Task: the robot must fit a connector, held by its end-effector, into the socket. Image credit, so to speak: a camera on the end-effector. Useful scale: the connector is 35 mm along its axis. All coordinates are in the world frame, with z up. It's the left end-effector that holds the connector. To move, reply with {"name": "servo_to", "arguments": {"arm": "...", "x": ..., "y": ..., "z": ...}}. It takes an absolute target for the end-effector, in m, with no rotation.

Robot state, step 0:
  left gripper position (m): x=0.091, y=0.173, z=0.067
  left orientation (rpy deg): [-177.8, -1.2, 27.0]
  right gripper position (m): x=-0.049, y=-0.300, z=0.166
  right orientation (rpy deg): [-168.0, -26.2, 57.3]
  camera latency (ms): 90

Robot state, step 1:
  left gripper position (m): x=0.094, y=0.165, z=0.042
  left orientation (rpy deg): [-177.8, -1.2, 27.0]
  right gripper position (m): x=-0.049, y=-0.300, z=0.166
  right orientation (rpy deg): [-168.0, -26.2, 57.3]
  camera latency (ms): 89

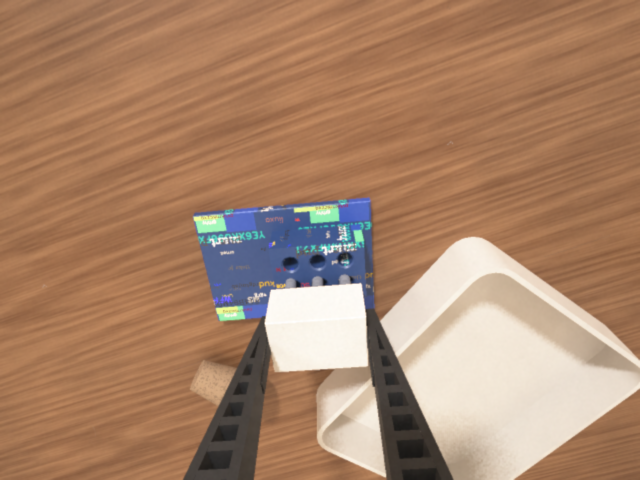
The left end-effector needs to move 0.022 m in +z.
{"name": "servo_to", "arguments": {"arm": "left", "x": 0.094, "y": 0.165, "z": 0.064}}
